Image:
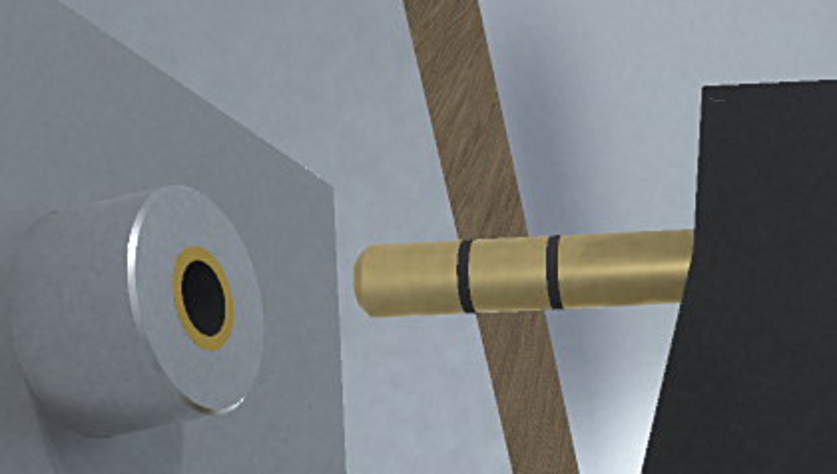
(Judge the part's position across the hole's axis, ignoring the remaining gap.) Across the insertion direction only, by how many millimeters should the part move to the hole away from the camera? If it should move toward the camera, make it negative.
+2.2 mm
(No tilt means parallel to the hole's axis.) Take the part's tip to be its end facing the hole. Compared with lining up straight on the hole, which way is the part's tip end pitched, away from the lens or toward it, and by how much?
Toward the lens, 8°
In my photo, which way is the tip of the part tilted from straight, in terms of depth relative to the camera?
Toward the camera
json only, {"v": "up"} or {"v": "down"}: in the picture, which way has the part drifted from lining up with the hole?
{"v": "down"}
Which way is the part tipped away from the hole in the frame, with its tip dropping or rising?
rising
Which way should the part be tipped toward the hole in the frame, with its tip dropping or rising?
dropping
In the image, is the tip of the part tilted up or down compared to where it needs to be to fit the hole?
up
